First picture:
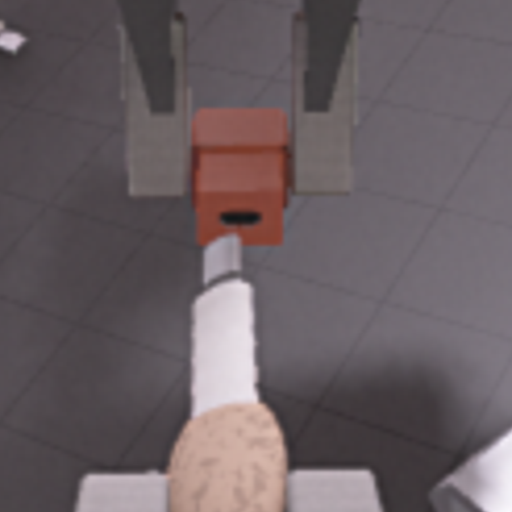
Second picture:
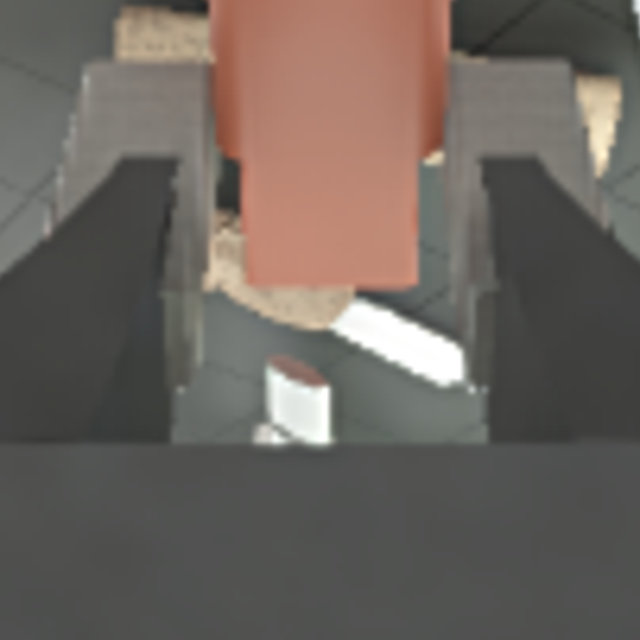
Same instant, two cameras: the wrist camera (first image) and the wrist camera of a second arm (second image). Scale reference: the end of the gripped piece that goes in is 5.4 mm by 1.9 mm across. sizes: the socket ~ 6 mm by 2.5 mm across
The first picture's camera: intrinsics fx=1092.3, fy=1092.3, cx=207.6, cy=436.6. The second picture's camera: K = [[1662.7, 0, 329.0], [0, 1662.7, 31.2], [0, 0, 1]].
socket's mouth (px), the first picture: [240, 218]
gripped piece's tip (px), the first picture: [221, 244]
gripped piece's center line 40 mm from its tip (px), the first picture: [225, 470]
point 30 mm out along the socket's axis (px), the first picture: [240, 332]
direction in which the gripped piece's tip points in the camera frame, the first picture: [0.00, -0.73, 0.69]
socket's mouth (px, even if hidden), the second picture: [329, 244]
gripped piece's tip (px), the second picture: [296, 371]
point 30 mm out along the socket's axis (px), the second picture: [329, 504]
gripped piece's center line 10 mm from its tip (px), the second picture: [300, 440]
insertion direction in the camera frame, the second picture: [0.00, -0.80, -0.60]
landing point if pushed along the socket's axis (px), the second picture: [294, 263]
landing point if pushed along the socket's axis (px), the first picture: [222, 205]
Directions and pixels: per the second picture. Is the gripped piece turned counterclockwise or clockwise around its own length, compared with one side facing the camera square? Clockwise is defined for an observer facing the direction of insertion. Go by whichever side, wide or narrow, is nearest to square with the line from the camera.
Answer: counterclockwise
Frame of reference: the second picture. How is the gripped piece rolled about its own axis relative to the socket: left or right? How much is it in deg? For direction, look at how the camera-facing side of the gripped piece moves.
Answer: Hard to tell from this view: probably between 53.0° left and 24.0° left. I'd look again from closer, or from another side.
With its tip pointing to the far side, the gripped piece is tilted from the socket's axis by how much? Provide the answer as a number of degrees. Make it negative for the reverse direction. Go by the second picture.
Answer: -8.7
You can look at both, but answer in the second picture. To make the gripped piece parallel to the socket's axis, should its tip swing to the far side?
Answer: yes
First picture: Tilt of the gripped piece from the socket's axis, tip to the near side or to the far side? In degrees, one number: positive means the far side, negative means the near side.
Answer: -8.7
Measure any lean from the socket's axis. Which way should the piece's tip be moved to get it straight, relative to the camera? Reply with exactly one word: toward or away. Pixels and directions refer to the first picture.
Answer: away
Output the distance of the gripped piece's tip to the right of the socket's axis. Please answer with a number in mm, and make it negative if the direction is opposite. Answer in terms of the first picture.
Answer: -2.5
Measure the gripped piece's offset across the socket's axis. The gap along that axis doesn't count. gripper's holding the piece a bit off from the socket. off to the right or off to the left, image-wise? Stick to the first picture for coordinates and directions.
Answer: to the left
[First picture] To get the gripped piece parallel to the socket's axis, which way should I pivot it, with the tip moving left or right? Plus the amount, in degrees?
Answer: right, 1.1°
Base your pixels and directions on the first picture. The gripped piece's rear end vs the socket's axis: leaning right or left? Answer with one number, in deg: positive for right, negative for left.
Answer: +1.1
